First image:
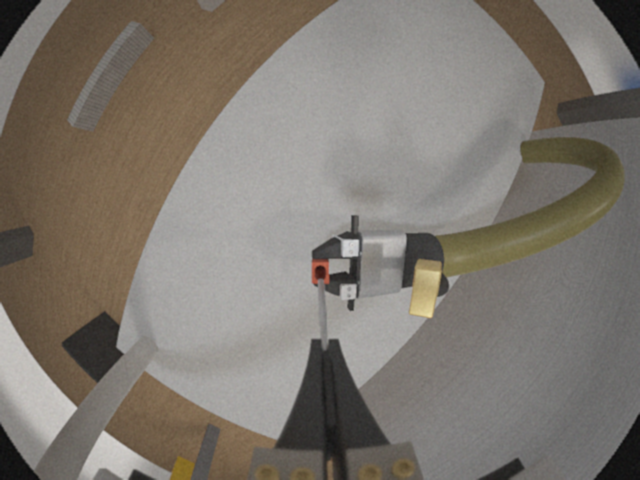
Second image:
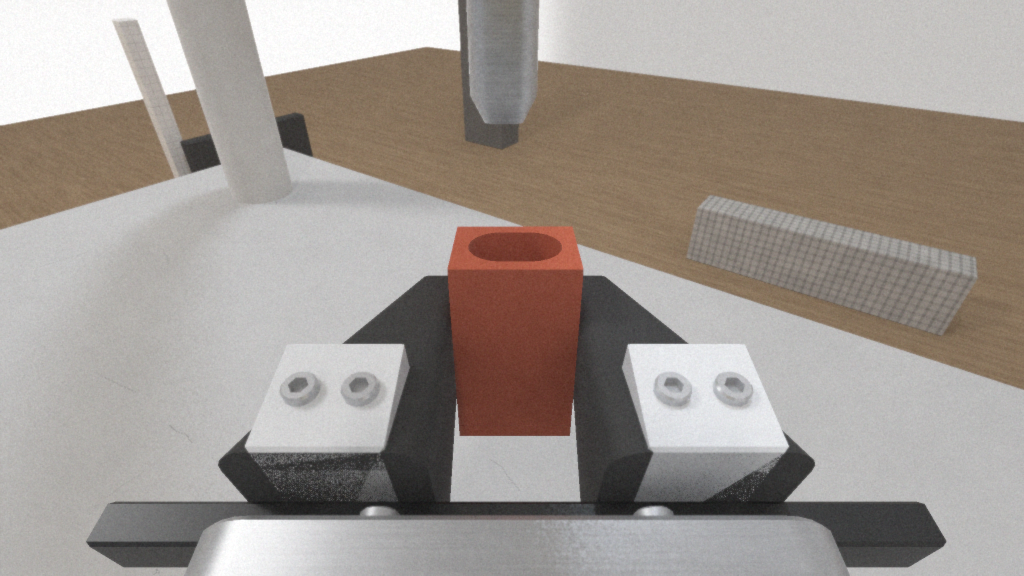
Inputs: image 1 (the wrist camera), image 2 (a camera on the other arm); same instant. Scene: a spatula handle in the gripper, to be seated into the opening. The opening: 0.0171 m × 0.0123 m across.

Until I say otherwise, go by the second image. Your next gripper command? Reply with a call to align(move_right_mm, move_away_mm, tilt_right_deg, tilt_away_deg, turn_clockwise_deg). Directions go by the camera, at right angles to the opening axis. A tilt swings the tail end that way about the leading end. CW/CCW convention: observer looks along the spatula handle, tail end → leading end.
align(1.9, 0.1, 0, 0, 0)
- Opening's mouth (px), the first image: (320, 273)
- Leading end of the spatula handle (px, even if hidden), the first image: (320, 282)
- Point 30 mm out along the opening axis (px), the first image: (320, 283)
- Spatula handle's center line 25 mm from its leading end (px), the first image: (321, 293)
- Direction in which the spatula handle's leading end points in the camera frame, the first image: [0.00, -0.19, 0.98]
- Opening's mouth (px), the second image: (515, 246)
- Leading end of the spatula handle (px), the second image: (503, 121)
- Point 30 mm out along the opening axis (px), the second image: (515, 67)
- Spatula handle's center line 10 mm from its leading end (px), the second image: (503, 52)
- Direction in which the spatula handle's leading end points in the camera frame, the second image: [0.00, 0.86, 0.51]
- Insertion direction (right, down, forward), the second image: [0.00, 0.86, 0.50]
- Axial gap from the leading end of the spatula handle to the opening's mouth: 22.0 mm
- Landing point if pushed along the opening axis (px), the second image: (504, 246)
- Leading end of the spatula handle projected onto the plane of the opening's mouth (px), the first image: (320, 274)
